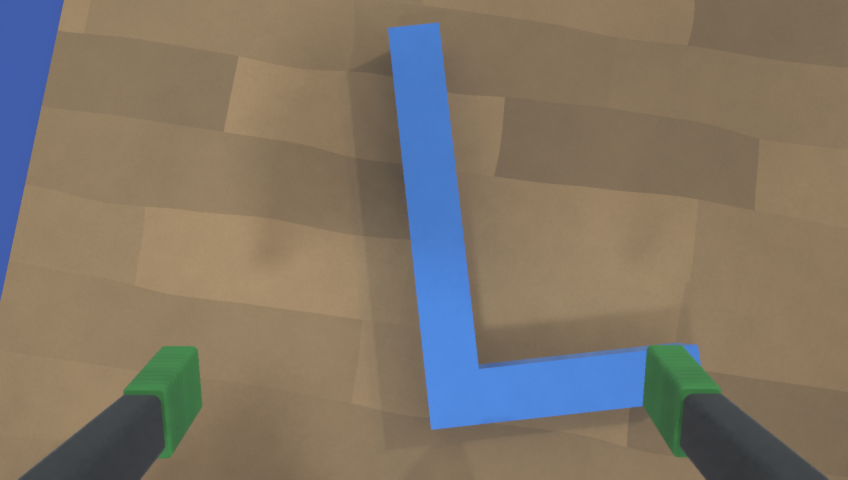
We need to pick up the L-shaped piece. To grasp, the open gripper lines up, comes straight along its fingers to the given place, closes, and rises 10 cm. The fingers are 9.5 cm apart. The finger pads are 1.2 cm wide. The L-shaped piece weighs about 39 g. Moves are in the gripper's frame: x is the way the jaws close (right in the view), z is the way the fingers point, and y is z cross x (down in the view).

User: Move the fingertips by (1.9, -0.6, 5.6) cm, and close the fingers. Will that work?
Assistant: Yes.

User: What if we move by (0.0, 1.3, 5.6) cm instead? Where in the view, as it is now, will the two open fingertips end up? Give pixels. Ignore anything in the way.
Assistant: (259, 338) and (585, 337)
